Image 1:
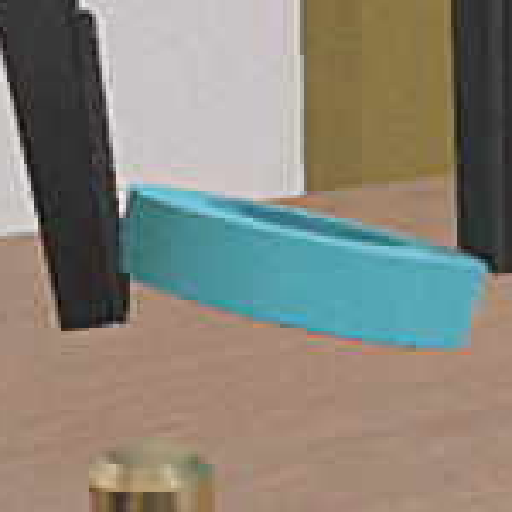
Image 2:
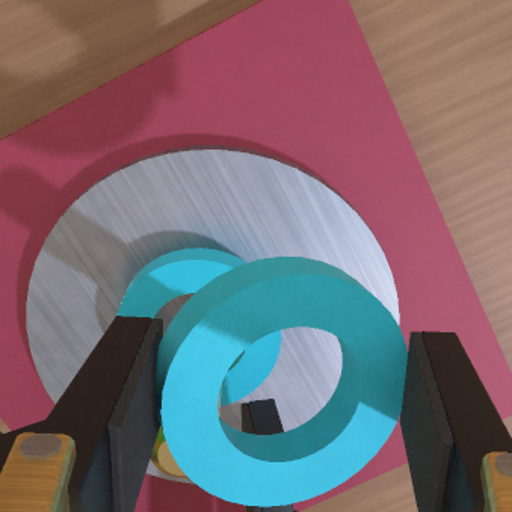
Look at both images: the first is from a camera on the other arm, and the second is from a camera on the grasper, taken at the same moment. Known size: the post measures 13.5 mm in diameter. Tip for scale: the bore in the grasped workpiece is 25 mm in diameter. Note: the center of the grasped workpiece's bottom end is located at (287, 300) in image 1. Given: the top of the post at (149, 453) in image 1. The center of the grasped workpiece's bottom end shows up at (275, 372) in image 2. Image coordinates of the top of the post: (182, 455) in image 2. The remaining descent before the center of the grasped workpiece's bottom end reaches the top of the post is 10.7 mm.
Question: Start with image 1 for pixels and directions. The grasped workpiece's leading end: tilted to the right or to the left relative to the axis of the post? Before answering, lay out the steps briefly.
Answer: Leading end at (287, 300)
10 mm back along its center line: (308, 216)
If it were straight, that would be at (285, 215)
The difference has a component of 22.6 px to the right
At about 8.59 px/mm, that's 22.6 / 8.59 = 2.6 mm
Its back end leans asin(2.6 / 10) = 15° that way, so its leading end points to the left
Answer: Left
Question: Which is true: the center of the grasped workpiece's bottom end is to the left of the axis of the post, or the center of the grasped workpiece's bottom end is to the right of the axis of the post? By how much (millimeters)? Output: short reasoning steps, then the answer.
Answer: Leading end at (287, 300), post at (149, 453)
Gap along the axis ≈ 10.7 mm
Pushed straight on, it lands at (289, 386)
Its miss has a component of 141.5 px to the right
Scale that way ≈ 8.73 px/mm
Offset = 141.5 / 8.73 = 16.2 mm
Answer: Right, 16.2 mm
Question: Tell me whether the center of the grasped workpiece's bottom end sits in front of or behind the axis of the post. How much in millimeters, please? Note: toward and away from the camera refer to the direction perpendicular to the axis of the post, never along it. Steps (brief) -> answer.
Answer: Image 1: leading end at (287, 300), post at (149, 453)
Image 2: leading end at (275, 372), post at (182, 455)
Let g be the gap along the axis, d the offset away from image 1's camera, and s the offset to the right in image 1
s ≈ 16.2 mm
In image 1 it looks 17.3 mm out along the axis: 0.96 g + 0.29 d - 0.02 s = 17.3
In image 2 it looks -15.9 mm out along the axis: 0.56 g - 0.82 d - 0.07 s = -15.9
Solving: g = 10.7 mm, d = 25.3 mm
Answer: Behind, 25.3 mm
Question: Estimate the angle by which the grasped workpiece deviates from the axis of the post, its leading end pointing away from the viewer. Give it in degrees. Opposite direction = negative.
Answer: -2
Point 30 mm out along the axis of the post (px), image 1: (131, 160)
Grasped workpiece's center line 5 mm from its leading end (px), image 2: (284, 385)
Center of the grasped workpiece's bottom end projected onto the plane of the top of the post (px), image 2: (274, 345)
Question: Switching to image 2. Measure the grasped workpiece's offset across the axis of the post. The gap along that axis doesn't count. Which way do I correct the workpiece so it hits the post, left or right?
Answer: left
